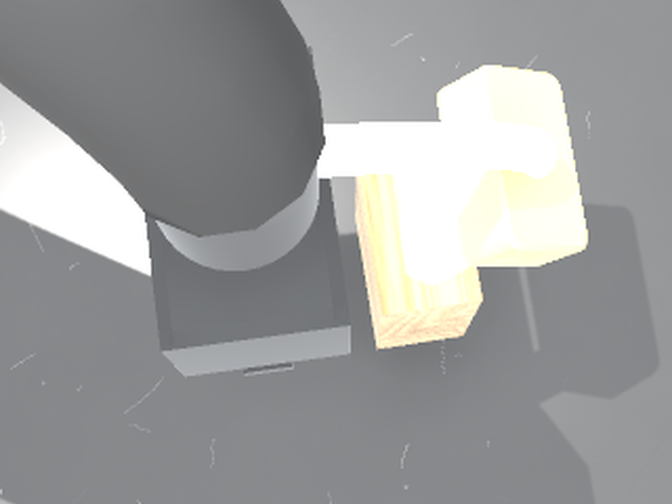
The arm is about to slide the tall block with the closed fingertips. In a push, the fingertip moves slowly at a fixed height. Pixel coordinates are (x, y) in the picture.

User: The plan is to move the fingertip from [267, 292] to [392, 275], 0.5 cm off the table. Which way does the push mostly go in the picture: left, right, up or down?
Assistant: right

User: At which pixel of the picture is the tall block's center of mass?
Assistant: [413, 254]

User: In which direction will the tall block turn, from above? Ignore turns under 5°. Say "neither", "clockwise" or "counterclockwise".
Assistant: neither
